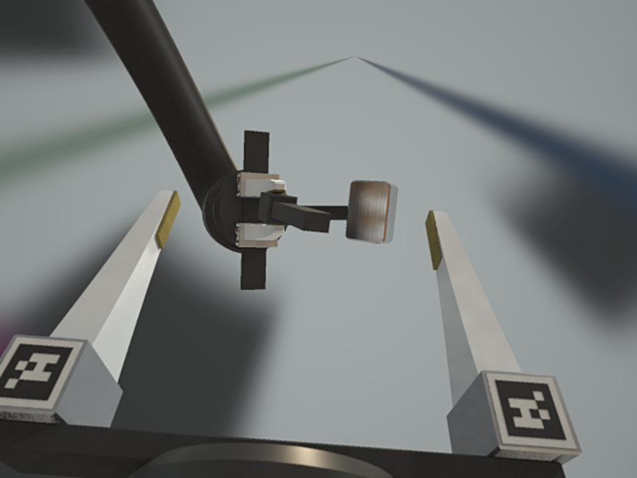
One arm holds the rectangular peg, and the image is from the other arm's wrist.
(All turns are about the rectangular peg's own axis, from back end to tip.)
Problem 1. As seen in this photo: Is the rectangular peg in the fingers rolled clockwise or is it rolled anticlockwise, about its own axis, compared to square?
Clockwise
